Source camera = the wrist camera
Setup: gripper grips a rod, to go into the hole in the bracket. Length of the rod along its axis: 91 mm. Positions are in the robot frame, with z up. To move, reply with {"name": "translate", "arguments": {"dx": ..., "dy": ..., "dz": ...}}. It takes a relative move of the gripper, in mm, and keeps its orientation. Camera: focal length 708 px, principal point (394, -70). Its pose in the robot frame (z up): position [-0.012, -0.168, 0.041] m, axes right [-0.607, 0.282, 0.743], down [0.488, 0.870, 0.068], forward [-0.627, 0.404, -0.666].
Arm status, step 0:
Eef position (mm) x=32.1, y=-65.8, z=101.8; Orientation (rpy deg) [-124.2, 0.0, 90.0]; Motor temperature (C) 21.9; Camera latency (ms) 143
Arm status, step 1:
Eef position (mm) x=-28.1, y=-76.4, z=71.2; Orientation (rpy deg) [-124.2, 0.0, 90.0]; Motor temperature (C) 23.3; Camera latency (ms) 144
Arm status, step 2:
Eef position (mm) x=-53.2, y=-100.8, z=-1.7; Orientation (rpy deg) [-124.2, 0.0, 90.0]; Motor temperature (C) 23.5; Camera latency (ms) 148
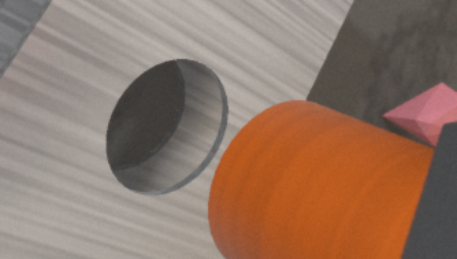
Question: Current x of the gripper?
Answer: -53.2 mm

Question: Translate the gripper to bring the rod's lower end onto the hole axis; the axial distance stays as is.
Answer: {"name": "translate", "arguments": {"dx": -3.8, "dy": 5.9, "dz": 0.0}}

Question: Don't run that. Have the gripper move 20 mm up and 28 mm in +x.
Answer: {"name": "translate", "arguments": {"dx": 28.0, "dy": 0.0, "dz": 20.0}}

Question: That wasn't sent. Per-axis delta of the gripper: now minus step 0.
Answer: x=-85.3, y=-35.0, z=-103.5
